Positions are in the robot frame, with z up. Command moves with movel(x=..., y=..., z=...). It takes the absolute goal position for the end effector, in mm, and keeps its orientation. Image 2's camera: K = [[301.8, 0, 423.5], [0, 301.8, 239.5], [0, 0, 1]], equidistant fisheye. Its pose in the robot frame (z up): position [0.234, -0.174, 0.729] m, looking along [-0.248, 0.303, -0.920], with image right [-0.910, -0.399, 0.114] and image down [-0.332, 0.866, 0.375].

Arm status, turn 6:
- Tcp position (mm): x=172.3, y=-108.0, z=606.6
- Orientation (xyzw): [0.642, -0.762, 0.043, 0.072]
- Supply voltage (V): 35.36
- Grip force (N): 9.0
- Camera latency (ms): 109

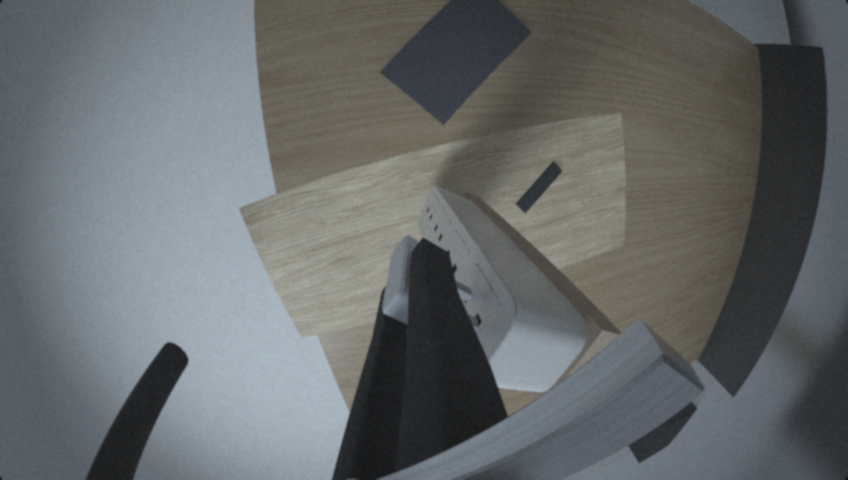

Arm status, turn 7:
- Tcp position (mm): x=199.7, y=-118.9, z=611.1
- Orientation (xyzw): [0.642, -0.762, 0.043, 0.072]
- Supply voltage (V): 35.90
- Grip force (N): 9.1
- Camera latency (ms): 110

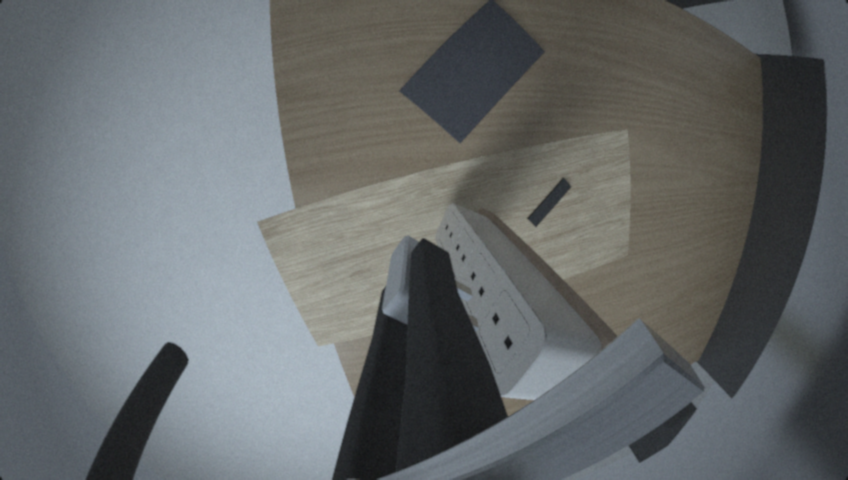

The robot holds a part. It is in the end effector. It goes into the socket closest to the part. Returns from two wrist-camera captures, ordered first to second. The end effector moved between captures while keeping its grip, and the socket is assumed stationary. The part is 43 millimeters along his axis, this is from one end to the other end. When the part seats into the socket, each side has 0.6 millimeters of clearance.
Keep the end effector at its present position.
movel(x=199.7, y=-118.9, z=611.1)
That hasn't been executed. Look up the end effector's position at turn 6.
x=172.3, y=-108.0, z=606.6
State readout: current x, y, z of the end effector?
x=199.7, y=-118.9, z=611.1
